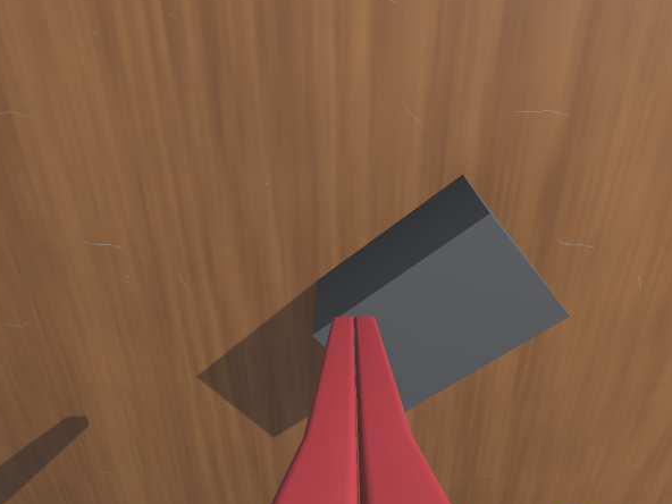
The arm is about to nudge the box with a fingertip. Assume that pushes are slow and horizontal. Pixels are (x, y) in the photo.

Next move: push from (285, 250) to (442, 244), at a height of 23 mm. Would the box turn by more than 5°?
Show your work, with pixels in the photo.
In the photo, it goes mostly right.
The center of mass is at (430, 296). Projected to the push's height, it's at (432, 303).
The push's line passes above the center of mass.
Pushing right, above the center of mass, turns it clockwise.
Answer: Yes
